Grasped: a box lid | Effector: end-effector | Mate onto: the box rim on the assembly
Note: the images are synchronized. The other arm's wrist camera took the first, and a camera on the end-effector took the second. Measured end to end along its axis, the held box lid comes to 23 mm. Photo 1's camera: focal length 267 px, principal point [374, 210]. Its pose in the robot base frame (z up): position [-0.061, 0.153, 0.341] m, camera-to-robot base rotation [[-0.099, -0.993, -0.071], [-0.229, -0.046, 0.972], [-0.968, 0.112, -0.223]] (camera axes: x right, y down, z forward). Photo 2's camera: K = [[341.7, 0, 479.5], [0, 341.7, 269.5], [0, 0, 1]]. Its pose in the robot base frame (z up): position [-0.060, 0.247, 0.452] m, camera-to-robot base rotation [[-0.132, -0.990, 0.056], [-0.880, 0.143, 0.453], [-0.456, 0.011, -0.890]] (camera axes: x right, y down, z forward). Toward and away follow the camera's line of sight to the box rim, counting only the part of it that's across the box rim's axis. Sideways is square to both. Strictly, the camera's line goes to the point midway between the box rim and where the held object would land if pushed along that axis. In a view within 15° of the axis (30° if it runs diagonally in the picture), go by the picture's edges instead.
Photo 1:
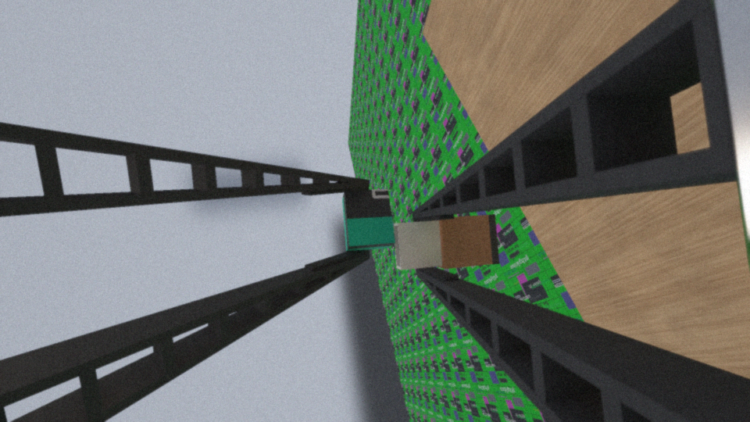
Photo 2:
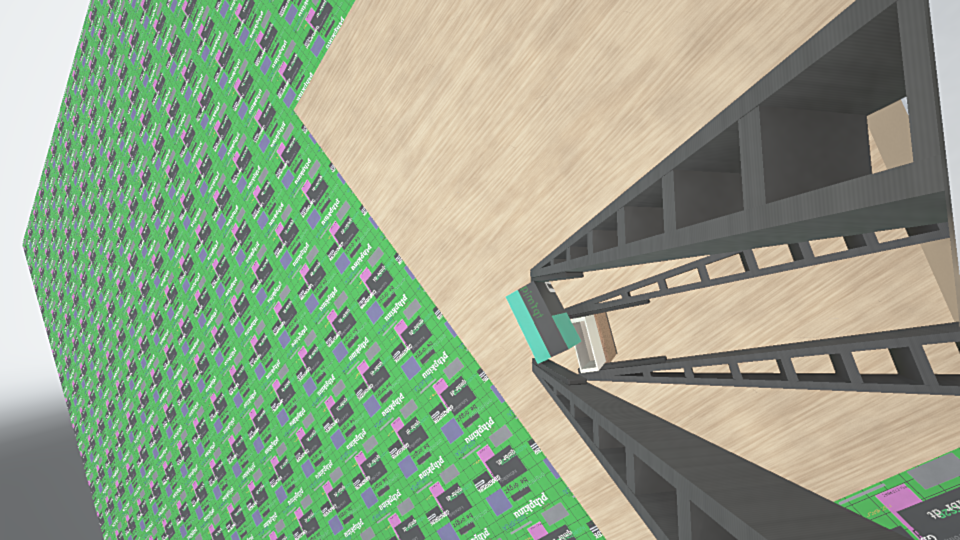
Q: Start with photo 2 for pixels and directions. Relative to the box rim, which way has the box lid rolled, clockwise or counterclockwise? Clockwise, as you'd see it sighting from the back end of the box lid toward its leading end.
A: Counterclockwise

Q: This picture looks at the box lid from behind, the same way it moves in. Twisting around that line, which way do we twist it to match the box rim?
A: Clockwise.

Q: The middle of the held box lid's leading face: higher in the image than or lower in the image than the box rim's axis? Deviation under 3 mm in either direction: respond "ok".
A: Higher

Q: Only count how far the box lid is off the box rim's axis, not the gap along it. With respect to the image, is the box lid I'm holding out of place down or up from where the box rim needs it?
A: up

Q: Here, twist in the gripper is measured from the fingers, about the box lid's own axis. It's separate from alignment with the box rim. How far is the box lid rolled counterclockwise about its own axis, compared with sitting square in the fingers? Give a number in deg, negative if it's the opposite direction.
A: 27

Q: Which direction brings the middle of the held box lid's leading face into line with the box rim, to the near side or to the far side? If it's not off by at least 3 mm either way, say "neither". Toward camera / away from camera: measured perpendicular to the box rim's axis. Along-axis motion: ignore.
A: Near side

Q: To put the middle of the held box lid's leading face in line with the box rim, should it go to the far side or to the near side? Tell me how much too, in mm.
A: 7 mm to the near side

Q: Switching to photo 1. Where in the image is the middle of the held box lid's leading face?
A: [388, 218]

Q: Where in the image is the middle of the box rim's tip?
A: [397, 245]

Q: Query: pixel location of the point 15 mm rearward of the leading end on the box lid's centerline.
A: [360, 220]

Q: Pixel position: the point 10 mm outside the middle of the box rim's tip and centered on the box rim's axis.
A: [377, 247]

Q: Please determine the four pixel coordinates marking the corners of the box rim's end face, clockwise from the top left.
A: [393, 223], [397, 223], [401, 270], [396, 267]

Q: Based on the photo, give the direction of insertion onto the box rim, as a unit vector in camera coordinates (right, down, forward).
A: [0.97, -0.05, 0.22]

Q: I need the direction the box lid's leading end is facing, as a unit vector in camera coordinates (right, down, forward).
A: [0.97, -0.05, 0.22]

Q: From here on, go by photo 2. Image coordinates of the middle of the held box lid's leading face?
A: [552, 317]

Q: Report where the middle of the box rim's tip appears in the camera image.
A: [582, 344]

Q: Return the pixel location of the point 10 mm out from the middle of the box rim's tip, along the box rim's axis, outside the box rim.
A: [577, 348]

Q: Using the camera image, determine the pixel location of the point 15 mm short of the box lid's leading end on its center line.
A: [541, 320]

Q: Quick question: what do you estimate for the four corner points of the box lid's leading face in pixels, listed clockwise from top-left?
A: [525, 295], [550, 282], [581, 341], [554, 353]

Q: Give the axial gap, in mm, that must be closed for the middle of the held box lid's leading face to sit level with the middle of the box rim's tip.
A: 1 mm

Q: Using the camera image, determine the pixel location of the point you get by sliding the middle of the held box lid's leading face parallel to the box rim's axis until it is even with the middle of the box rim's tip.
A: [552, 317]

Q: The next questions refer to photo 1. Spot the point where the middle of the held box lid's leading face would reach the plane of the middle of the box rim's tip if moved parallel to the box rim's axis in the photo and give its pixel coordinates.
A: [389, 218]
